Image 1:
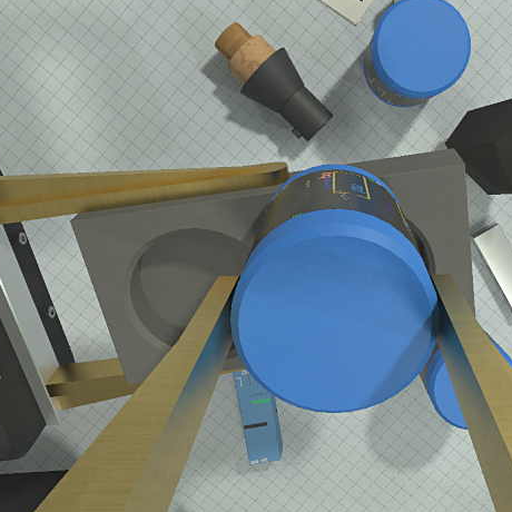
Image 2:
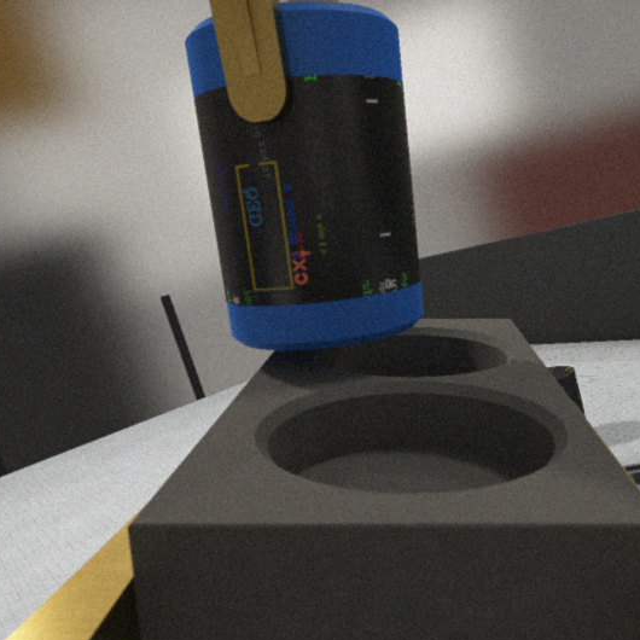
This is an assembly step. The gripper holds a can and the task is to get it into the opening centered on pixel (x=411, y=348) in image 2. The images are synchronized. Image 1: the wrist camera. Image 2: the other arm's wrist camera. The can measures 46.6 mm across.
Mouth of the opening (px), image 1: [359, 276]
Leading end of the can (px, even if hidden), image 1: [334, 233]
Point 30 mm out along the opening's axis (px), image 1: [363, 321]
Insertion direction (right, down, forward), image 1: [-0.04, -0.39, 0.92]
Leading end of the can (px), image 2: [329, 329]
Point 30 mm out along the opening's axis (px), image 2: [411, 229]
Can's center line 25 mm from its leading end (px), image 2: [317, 226]
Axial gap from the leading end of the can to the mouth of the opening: 6 mm
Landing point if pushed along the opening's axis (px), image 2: [330, 353]
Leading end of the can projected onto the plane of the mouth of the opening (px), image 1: [334, 225]

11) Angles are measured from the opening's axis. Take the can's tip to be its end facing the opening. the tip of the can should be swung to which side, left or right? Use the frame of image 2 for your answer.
left

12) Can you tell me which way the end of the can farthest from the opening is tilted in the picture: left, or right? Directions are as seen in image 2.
Left

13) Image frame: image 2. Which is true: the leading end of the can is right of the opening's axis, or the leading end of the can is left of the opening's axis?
Left

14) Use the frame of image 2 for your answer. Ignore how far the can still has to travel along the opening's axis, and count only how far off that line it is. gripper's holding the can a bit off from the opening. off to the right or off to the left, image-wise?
to the left

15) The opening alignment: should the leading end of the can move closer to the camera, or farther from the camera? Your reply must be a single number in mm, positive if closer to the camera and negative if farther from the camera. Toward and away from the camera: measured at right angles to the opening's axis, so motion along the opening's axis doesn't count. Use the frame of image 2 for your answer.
-5

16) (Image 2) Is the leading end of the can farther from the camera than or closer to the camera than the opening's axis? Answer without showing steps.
Closer

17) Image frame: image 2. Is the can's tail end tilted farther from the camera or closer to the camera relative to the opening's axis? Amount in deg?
1° farther
